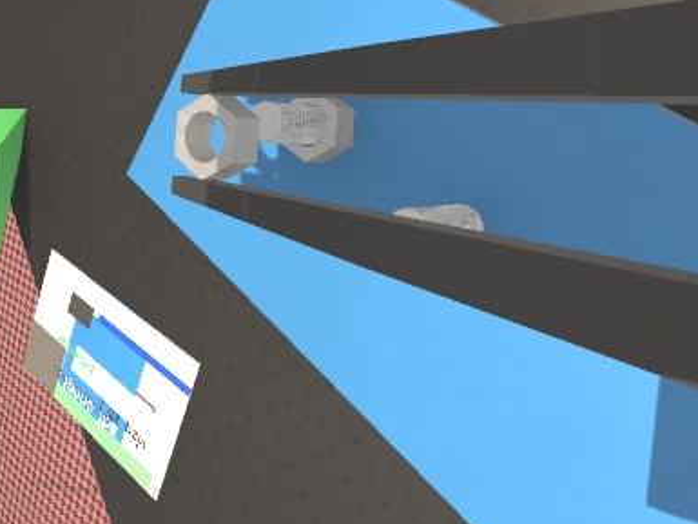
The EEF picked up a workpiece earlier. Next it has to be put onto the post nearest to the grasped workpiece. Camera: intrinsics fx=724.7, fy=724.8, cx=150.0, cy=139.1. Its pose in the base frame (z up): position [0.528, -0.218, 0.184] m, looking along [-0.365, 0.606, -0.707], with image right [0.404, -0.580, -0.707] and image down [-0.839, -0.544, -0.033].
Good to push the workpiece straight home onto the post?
No. Move the workpiece 4 mm up in the image and 2 mm away from the camera. Then push it straight on.
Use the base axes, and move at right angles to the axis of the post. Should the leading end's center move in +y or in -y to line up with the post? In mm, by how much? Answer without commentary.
4 mm +y
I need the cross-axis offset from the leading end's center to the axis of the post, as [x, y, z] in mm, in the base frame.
[2.6, 3.7, 0.0]
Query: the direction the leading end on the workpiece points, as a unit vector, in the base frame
[0.02, 0.01, -1.00]
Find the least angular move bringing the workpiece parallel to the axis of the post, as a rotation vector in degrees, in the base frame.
[0, 1, 0]
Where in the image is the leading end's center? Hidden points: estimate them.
[229, 137]
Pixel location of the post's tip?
[263, 121]
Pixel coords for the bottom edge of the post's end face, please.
[262, 142]
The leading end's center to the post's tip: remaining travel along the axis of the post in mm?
14 mm
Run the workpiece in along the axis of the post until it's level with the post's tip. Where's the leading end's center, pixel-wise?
[269, 139]
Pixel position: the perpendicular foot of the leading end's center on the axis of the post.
[224, 118]
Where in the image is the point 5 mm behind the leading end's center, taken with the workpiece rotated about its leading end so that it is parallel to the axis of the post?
[214, 136]
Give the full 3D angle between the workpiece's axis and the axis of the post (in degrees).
1
